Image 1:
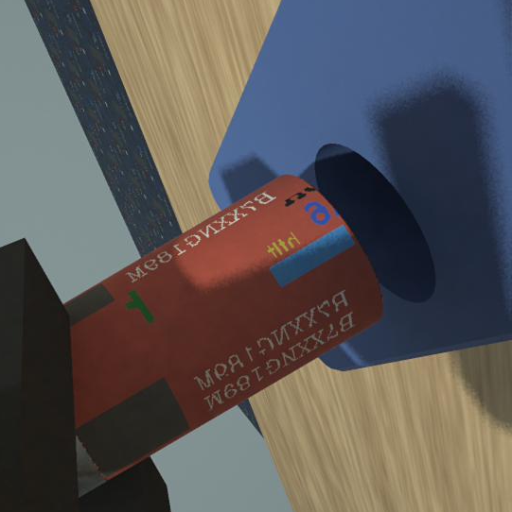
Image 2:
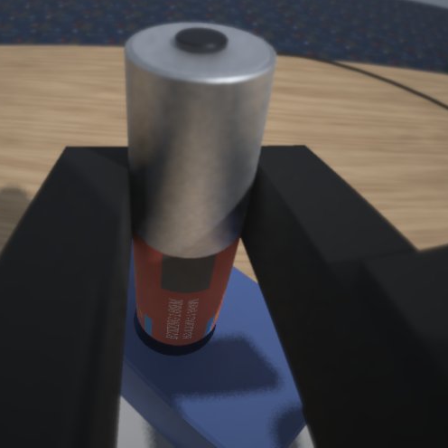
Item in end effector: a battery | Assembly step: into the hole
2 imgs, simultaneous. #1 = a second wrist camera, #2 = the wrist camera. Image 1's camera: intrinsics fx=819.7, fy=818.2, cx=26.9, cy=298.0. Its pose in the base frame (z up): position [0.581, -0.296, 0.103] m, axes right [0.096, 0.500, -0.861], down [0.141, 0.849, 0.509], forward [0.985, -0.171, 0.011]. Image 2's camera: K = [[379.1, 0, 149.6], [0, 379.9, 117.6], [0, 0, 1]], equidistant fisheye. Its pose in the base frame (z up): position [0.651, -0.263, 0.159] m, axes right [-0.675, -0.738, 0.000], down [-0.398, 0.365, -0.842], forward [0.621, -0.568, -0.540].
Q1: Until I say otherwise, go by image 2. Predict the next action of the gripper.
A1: It's lined up and straight, so push it straight in.
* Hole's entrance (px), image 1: (370, 224)
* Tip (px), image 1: (328, 248)
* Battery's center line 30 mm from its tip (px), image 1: (114, 373)
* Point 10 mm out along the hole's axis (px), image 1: (299, 265)
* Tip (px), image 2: (177, 309)
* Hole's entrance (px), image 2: (175, 319)
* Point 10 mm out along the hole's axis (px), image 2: (177, 301)
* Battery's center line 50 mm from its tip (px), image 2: (192, 159)
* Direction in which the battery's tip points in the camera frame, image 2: [0.00, 0.84, 0.54]
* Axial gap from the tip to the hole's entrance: 6.0 mm
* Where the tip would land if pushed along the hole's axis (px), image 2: (176, 319)
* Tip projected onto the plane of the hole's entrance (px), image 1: (371, 222)

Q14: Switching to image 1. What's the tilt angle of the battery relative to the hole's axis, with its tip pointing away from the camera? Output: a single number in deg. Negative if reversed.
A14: 0
